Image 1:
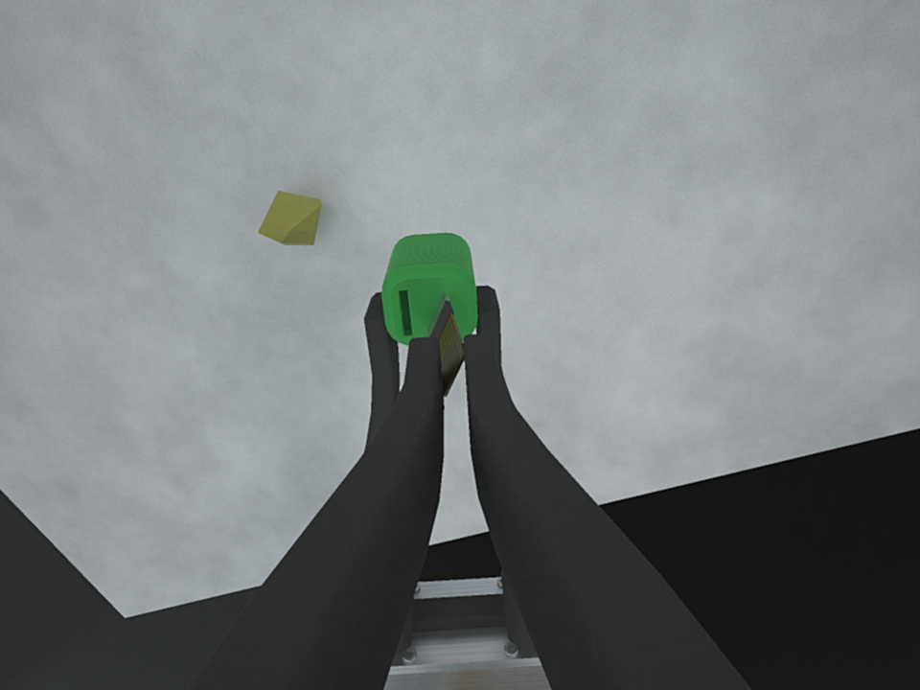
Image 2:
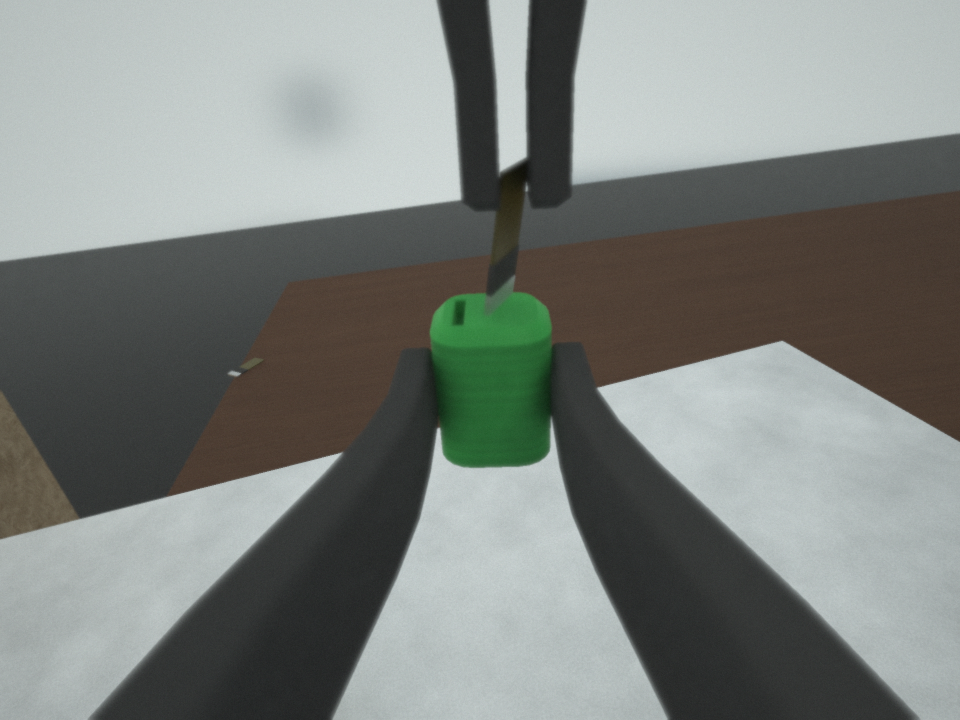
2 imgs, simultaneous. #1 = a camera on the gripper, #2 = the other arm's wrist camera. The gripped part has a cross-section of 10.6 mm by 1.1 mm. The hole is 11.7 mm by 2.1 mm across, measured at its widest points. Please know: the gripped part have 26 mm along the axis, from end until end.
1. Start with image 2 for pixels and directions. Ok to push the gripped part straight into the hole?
No. Tilt the gripped part's rear end 8 degrees left and 7 degrees farther from the camera, pivoting on its leading end. Roll it 25 degrees counterclockwise, as seen from its rear end. Move the gripped part 7 mm left. Then push it straight in.
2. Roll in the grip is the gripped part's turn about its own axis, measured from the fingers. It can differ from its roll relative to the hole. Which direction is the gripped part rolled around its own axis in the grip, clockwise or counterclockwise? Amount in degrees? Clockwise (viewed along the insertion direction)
Clockwise, 26 degrees
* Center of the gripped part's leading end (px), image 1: (436, 311)
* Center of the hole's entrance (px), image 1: (405, 314)
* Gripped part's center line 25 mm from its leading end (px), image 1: (454, 373)
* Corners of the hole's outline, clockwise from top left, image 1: (398, 291), (407, 290), (412, 336), (403, 336)
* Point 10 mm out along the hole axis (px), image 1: (402, 332)
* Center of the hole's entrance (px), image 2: (459, 311)
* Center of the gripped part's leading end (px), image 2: (498, 303)
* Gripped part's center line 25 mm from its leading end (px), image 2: (515, 169)
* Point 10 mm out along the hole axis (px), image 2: (455, 260)
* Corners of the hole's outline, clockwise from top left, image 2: (455, 299), (466, 299), (463, 324), (451, 325)
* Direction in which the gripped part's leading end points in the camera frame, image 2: [-0.09, 0.81, 0.58]
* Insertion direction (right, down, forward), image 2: [0.05, 0.88, 0.48]
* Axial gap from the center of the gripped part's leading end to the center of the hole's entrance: 1 mm
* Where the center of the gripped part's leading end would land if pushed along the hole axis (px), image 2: (498, 308)
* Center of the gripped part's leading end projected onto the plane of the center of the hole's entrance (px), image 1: (436, 310)
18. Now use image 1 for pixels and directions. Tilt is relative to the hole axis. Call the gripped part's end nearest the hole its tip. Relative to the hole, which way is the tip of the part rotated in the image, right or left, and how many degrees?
Left, 9 degrees
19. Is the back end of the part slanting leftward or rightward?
It slants rightward.
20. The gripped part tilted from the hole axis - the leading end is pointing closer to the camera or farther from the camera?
Closer
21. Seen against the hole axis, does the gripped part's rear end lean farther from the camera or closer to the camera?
Farther
